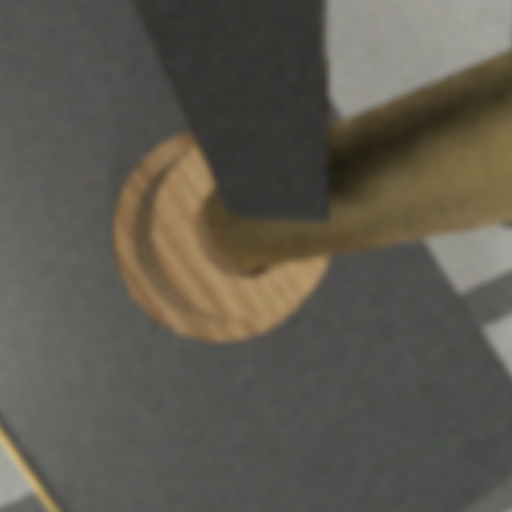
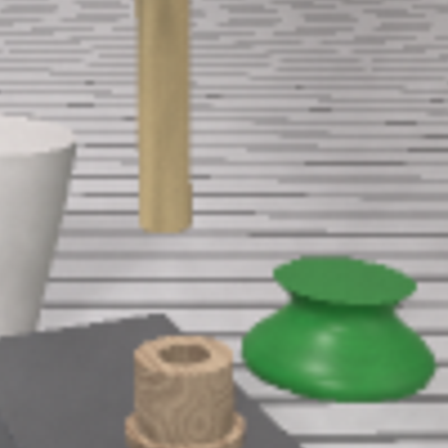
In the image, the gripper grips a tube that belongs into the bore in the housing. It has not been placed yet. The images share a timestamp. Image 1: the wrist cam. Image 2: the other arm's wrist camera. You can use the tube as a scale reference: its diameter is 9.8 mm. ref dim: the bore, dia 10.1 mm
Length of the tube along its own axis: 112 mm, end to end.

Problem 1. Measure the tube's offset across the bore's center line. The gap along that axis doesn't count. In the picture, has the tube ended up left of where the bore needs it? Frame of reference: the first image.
Yes
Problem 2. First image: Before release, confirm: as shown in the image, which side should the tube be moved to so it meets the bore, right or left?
Right
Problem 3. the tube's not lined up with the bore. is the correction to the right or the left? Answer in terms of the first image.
to the right
